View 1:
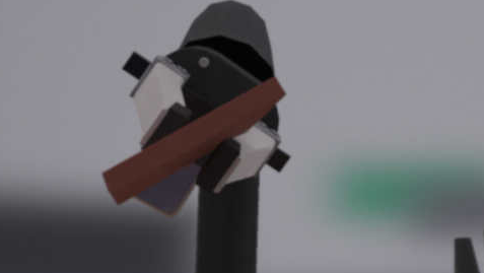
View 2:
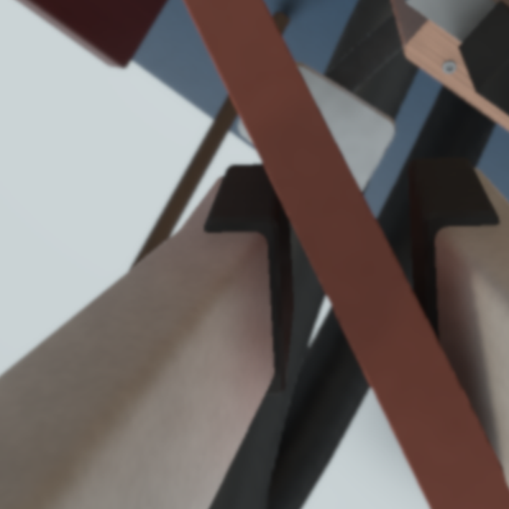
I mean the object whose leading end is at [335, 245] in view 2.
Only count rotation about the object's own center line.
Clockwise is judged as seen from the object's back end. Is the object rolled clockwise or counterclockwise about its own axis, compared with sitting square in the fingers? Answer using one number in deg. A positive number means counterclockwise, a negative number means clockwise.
25.0
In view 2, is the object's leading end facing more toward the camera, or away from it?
Away
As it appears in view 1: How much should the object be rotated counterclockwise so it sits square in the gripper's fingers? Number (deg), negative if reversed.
25.0
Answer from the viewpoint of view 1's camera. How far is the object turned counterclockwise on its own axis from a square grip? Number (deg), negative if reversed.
-25.0
